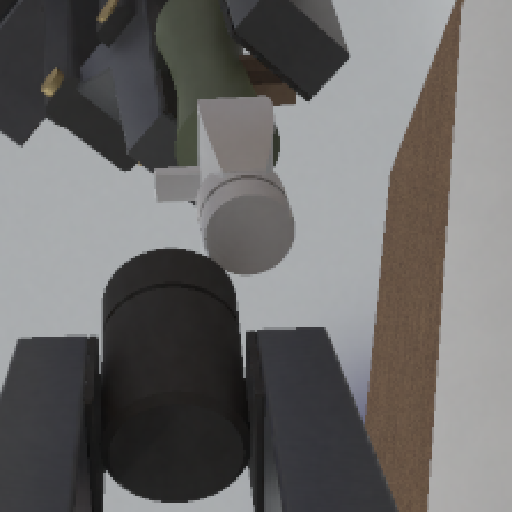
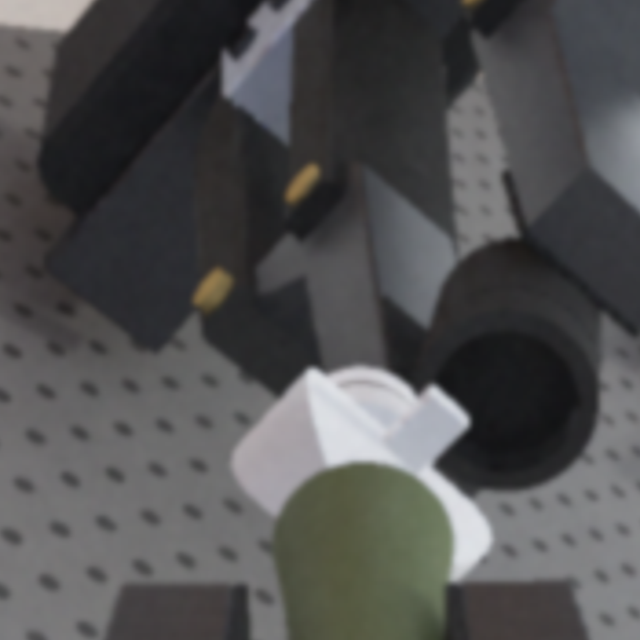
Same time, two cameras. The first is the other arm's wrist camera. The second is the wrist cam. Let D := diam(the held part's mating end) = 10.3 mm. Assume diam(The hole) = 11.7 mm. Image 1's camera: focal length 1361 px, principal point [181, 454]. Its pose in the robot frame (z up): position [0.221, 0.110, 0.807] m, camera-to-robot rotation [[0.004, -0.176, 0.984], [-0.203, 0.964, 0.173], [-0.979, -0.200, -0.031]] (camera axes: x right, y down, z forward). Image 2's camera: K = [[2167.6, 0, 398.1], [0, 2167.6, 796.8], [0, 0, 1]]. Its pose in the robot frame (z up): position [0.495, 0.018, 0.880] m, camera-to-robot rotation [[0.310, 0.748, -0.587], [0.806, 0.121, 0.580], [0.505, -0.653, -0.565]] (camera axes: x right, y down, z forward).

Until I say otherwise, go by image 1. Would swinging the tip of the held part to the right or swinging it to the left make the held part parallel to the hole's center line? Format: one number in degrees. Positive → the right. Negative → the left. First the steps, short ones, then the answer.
Tip at [249, 235]
50 mm back along its center line: [208, 67]
If it were straight, that would be at [223, 25]
The difference has a component of 18.5 px to the left
At about 7.3 px/mm, that's 18.5 / 7.3 = 2.5 mm
Its rear end leans asin(2.5 / 50) = 3° that way, so its tip points to the right
So: -3
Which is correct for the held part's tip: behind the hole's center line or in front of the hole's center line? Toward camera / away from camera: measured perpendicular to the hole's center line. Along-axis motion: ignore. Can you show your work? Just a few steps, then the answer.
Image 1: tip at [249, 235], hole at [169, 304]
Image 2: tip at [360, 427], hole at [505, 402]
Let g be the gap along the axis, d the offset away from image 1's camera, and s the offset to the right in image 1
s ≈ 9.4 mm
In image 1 it looks 7.0 mm out along the axis: 0.6 g - 0.8 d + 0.04 s = 7.0
In image 2 it looks 3.6 mm out along the axis: 0.31 g + 0.6 d + 0.74 s = 3.6
Solving: g = 2.1 mm, d = -6.7 mm
So: in front
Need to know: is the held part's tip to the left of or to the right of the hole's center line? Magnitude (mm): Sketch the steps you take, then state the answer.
Tip at [249, 235], hole at [169, 304]
Gap along the axis ≈ 2.2 mm
Pushed straight in, it lands at [250, 247]
Its miss has a component of 85.4 px to the right
Scale that way ≈ 9.13 px/mm
Offset = 85.4 / 9.13 = 9.4 mm
So: right, 9.4 mm
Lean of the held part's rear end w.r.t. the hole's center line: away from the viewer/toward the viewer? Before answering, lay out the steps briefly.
Tip at [249, 235]
50 mm back along its center line: [208, 67]
If it were straight, that would be at [223, 25]
The difference has a component of 38.9 px away from the viewer
At about 6.82 px/mm, that's 38.9 / 6.82 = 5.7 mm
Its rear end leans asin(5.7 / 50) = 7° that way, so its tip points toward the viewer
So: away
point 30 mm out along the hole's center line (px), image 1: [163, 161]
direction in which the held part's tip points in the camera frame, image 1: [0.07, 0.59, -0.80]
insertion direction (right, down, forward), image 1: [0.03, 0.68, -0.73]
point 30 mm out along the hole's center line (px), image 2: [484, 539]
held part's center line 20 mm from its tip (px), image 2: [363, 529]
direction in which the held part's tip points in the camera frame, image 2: [-0.03, -0.51, 0.86]
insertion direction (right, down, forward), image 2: [0.09, -0.47, 0.88]
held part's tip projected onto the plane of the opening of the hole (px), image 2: [363, 419]
